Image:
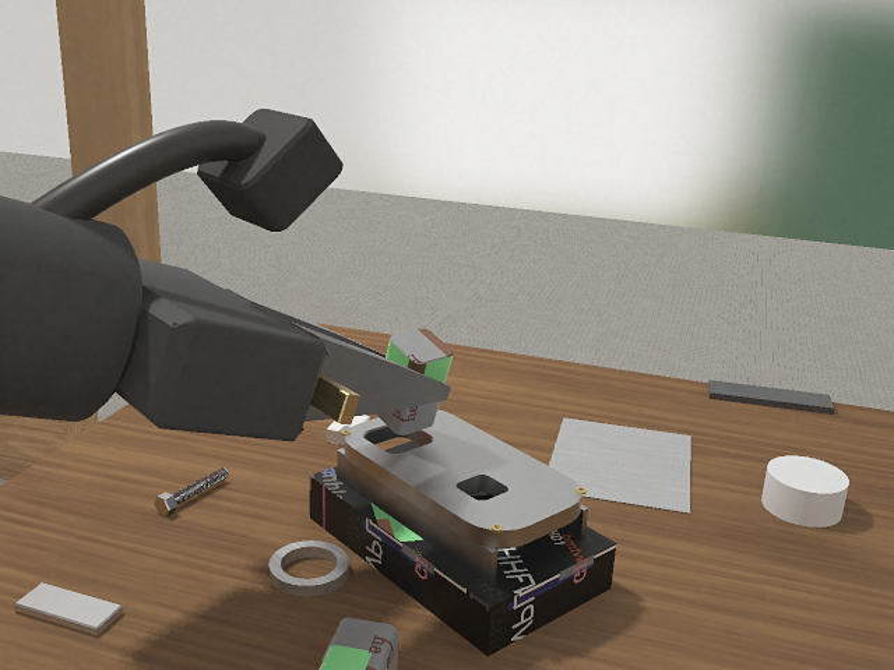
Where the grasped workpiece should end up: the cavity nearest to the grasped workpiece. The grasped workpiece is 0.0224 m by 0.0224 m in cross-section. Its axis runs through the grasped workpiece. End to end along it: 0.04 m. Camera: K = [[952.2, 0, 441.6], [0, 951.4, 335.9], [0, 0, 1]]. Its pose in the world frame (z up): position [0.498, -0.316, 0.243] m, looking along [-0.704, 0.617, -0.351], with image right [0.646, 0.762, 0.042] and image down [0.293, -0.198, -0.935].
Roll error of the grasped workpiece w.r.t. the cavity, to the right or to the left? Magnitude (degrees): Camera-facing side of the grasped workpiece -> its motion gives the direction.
0°
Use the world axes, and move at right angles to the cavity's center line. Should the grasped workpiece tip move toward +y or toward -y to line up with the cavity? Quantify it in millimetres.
2.6 mm -y
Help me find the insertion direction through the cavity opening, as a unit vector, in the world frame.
[0.00, 0.00, -1.00]
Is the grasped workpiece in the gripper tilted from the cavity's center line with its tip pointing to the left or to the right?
left
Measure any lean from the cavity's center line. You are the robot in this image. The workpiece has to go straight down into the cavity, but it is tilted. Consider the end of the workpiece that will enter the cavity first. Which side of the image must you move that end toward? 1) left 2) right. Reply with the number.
2
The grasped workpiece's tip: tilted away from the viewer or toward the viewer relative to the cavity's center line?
away
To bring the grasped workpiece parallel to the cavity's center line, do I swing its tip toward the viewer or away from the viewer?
toward
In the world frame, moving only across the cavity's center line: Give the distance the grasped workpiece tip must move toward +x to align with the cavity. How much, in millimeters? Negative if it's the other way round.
-0.1
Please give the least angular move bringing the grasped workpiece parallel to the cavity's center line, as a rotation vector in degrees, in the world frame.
[0, -16, 0]
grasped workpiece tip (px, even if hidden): (403, 417)
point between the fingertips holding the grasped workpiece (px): (425, 380)
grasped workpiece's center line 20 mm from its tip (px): (412, 382)
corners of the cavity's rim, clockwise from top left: (359, 434), (402, 420), (437, 439), (393, 455)
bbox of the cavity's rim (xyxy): [359, 420, 437, 455]
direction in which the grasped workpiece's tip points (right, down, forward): [-0.22, 0.82, 0.53]
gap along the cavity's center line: 9.4 mm
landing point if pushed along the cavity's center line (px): (402, 435)
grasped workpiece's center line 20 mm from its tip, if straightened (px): (404, 376)
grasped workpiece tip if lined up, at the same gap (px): (398, 418)
